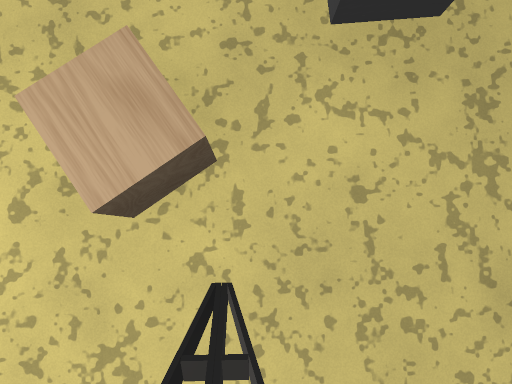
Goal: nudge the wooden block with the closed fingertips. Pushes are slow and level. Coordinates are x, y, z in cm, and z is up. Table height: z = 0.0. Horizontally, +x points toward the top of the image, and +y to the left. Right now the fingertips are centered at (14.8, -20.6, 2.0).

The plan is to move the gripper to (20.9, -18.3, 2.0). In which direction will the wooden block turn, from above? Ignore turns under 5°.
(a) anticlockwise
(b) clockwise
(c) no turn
a

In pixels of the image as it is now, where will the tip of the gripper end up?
(162, 126)

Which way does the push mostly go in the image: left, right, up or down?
up

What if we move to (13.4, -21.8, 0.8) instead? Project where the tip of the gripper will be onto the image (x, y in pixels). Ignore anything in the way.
(255, 321)

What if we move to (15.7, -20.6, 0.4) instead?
(225, 263)
